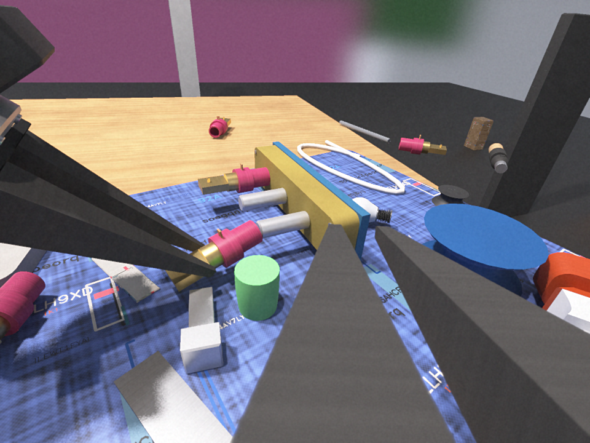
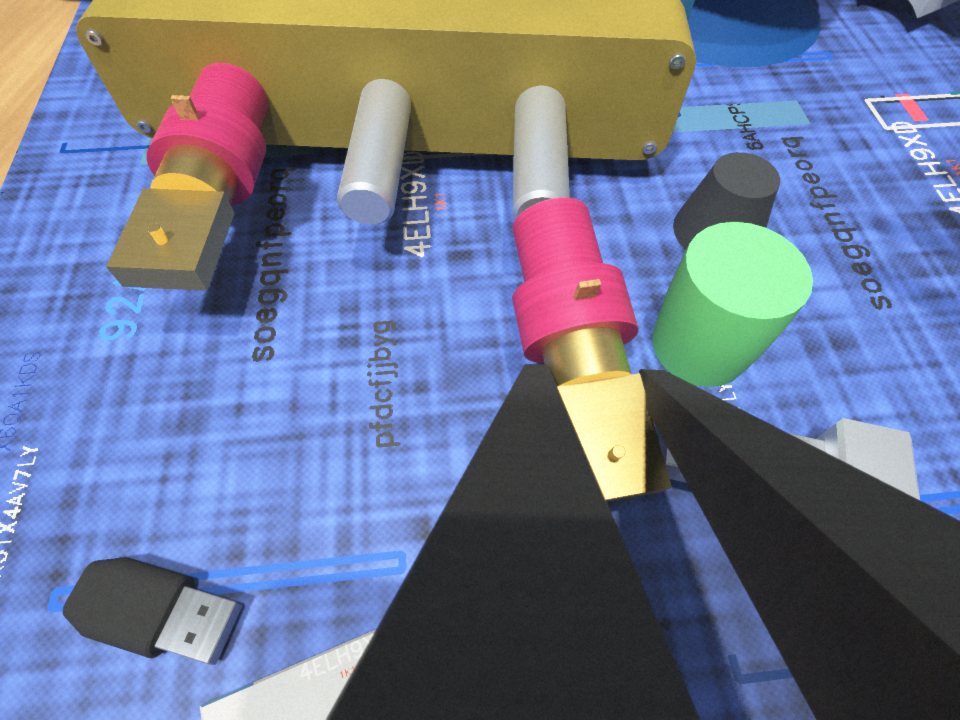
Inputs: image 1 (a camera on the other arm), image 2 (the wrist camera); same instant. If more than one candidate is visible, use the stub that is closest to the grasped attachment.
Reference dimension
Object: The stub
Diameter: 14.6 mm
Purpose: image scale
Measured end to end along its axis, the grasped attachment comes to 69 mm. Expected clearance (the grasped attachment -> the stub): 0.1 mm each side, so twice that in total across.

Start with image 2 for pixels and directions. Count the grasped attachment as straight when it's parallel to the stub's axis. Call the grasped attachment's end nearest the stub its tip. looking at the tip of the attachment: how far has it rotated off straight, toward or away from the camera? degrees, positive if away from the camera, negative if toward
-12°

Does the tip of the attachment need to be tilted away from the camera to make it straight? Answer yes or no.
yes

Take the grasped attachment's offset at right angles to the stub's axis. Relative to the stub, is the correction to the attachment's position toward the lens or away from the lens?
Away from the lens

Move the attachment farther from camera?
Yes

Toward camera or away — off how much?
1 mm toward the camera.

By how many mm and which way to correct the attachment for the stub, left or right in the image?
2 mm left

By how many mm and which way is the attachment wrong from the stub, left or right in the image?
2 mm right

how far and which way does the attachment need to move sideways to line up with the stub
2 mm left

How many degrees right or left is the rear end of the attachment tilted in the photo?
11° right.

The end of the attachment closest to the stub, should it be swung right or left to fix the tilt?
It should be swung right.
